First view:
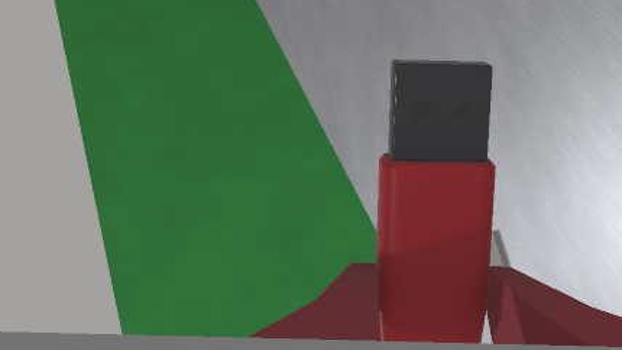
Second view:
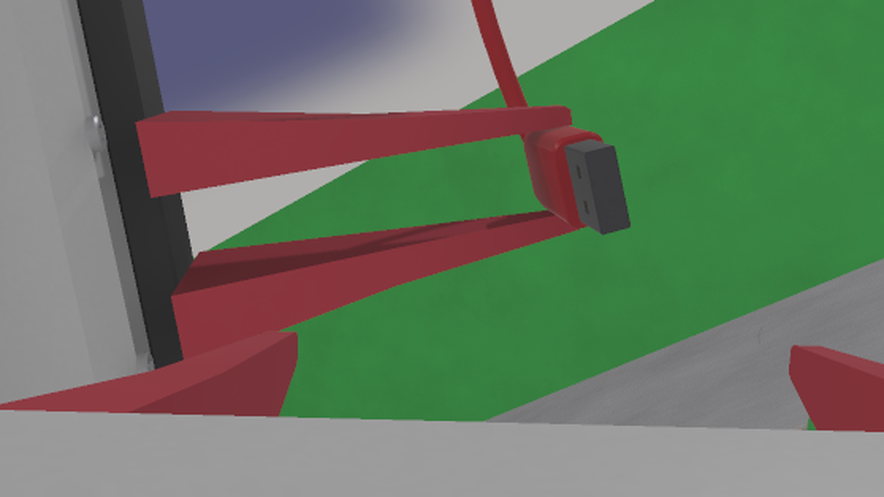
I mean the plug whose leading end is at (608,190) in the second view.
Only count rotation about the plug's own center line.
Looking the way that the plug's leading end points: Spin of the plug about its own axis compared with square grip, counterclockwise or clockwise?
Clockwise
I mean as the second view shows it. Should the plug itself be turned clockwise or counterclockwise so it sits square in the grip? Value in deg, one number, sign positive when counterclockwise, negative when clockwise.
-5
